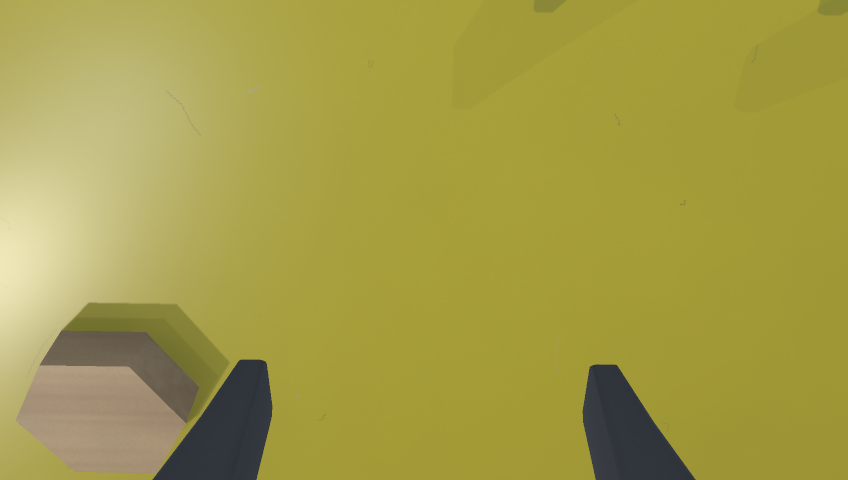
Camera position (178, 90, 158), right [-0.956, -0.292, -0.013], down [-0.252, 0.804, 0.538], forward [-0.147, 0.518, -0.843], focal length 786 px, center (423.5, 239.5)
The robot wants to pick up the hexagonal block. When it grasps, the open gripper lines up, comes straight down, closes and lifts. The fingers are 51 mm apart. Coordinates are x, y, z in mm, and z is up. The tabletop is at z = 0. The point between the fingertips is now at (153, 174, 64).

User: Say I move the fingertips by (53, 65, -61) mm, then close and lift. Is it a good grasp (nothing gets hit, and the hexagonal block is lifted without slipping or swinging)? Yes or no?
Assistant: No

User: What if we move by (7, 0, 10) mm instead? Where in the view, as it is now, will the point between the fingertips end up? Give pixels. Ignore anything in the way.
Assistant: (381, 425)

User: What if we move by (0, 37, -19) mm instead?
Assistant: (376, 447)

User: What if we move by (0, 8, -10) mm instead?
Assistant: (414, 378)

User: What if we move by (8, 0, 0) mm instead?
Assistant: (377, 375)
